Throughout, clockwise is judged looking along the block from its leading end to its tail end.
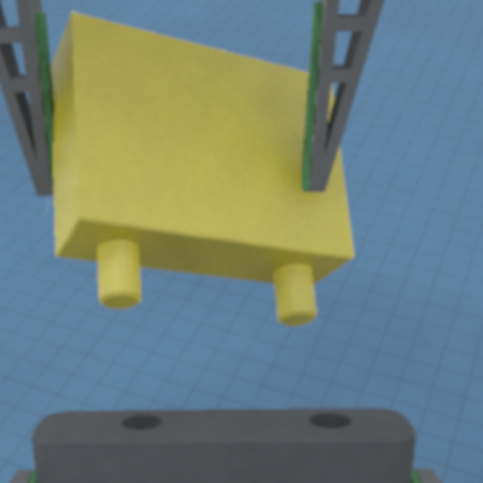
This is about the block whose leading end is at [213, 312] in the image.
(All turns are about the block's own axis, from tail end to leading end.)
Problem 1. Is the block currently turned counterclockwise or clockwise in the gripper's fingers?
Clockwise
